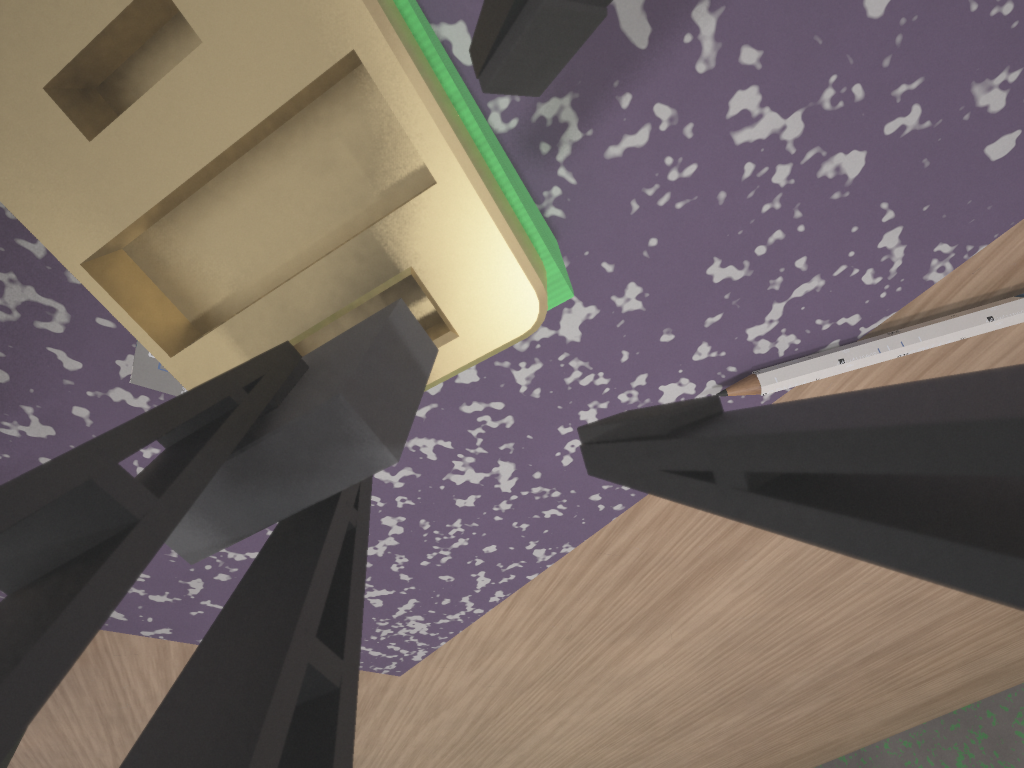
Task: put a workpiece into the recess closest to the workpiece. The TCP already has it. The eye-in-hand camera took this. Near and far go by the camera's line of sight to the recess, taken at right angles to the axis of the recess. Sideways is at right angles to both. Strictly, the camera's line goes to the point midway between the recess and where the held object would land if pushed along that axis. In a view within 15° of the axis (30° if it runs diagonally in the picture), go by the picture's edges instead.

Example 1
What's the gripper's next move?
It's lined up and straight, so guide it straight in.
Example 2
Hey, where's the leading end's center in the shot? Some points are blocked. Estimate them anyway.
[339, 370]
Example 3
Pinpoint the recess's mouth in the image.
[350, 352]
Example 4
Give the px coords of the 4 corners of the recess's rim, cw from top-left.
[256, 369], [409, 276], [449, 333], [299, 417]
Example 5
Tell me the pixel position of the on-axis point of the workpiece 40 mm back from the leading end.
[258, 487]
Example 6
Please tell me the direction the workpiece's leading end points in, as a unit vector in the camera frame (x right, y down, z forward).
[0.03, -0.48, 0.88]
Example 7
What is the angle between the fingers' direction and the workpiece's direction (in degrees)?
2 deg
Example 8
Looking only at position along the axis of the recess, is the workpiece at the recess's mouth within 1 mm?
No
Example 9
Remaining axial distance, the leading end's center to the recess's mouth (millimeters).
8.4 mm
